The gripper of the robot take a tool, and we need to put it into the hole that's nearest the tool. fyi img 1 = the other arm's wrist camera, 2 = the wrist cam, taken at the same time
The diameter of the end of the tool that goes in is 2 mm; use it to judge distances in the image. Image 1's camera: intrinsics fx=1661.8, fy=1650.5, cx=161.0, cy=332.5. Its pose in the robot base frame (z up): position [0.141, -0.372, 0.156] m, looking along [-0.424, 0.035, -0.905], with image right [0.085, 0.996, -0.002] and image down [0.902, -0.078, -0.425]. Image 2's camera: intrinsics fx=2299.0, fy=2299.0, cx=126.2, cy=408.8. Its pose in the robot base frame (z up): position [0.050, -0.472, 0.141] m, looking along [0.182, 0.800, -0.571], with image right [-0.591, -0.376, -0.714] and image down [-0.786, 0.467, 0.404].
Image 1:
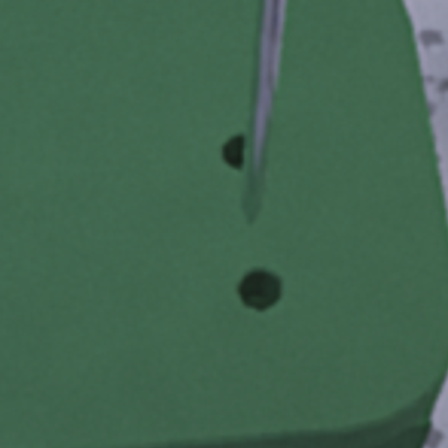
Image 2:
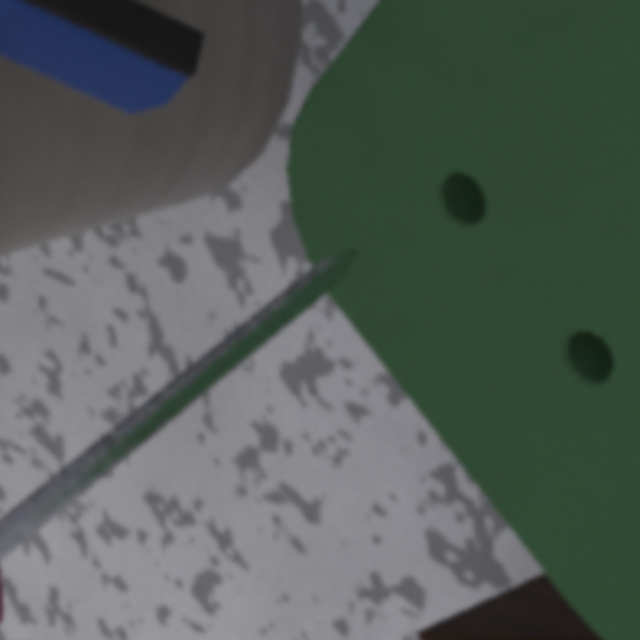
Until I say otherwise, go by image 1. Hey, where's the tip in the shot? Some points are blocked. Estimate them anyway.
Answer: (250, 224)
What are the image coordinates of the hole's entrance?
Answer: (260, 288)
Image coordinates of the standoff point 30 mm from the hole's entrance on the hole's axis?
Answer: (282, 99)
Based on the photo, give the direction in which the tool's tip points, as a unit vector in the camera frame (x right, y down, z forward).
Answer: [-0.01, 0.54, 0.84]
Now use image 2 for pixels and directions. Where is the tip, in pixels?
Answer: (356, 250)
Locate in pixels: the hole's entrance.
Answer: (461, 199)
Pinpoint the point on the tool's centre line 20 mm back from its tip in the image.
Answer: (166, 404)
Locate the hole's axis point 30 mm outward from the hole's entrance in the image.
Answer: (158, 368)
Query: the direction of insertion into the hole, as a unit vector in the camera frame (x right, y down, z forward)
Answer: [0.71, -0.40, 0.57]
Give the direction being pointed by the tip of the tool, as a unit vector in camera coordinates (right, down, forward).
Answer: [0.64, -0.51, 0.57]
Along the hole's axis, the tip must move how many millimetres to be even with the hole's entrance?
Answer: 12 mm
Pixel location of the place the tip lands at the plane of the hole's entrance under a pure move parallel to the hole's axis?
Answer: (470, 187)
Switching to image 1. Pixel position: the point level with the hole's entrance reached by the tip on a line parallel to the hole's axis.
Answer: (243, 291)
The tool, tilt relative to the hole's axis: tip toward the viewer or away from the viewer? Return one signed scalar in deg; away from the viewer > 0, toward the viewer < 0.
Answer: -8
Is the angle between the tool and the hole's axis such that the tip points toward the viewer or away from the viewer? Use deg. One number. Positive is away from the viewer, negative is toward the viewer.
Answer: -8
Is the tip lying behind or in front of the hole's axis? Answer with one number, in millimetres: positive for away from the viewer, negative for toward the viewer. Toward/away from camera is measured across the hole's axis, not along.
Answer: 0
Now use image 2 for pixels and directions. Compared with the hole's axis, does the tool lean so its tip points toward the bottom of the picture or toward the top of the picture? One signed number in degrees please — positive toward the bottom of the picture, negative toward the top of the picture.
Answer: -8
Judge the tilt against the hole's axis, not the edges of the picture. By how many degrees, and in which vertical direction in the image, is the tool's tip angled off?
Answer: 8° up
